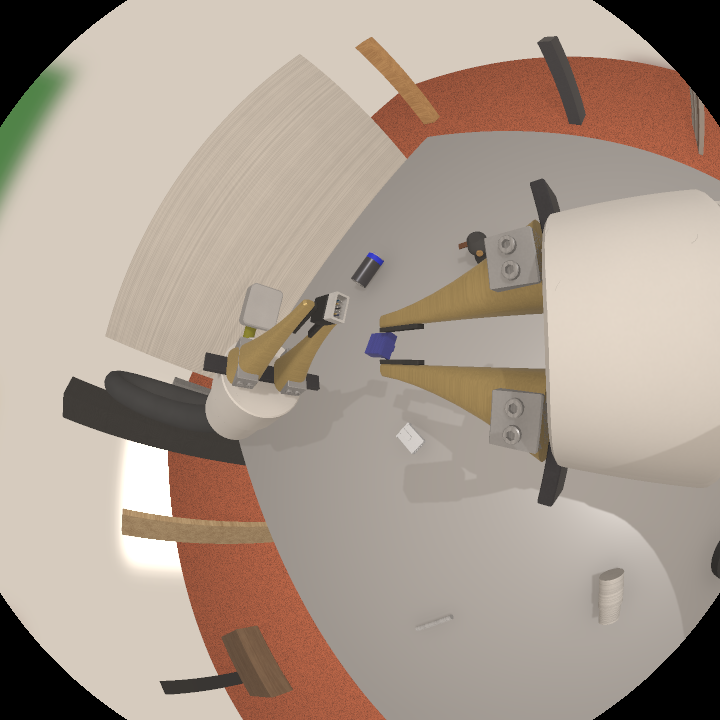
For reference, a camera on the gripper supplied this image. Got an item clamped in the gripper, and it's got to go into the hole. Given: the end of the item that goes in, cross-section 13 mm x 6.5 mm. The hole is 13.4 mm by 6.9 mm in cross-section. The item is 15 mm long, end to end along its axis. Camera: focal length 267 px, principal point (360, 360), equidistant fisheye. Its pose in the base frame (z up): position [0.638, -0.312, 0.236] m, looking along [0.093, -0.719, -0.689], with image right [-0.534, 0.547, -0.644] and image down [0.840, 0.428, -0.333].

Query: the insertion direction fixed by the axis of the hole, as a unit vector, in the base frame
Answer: [0.39, -0.91, -0.10]

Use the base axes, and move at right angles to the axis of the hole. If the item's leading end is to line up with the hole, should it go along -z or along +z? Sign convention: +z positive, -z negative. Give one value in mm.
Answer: 27.4

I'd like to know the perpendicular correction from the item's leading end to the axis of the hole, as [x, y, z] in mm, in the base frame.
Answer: [-9.6, -7.0, 27.4]

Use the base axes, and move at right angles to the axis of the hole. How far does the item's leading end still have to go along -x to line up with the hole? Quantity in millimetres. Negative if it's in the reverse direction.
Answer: 9.6

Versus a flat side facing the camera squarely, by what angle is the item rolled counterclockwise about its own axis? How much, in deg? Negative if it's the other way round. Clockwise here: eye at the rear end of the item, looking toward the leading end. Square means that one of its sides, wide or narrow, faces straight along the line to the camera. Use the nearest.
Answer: -25

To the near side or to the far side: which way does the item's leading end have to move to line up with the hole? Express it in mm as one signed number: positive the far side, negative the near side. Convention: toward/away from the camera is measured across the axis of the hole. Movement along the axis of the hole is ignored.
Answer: -18.5

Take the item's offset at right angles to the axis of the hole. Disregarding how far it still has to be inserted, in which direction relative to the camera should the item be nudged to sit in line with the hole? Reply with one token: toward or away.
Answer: toward

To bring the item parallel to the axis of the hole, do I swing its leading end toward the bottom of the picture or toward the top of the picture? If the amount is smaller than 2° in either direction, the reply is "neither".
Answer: neither

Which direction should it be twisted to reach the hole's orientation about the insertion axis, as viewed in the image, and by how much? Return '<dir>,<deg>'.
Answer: counterclockwise,11

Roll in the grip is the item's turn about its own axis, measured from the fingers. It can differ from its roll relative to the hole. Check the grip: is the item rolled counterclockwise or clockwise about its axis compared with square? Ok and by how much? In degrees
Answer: 25° clockwise

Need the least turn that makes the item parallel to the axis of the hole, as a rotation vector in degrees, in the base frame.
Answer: [-2, -1, 2]

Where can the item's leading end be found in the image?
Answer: (371, 345)

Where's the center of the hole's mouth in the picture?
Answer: (340, 307)

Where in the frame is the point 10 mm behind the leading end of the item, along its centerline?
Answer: (383, 345)

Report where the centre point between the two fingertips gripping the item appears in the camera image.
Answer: (382, 345)

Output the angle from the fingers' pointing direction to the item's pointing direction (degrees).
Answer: 5

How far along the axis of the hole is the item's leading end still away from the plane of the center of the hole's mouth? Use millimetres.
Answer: 2.0 mm

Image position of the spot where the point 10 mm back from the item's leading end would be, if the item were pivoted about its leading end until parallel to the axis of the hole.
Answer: (383, 345)

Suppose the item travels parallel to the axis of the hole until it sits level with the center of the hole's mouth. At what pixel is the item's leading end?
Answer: (369, 345)
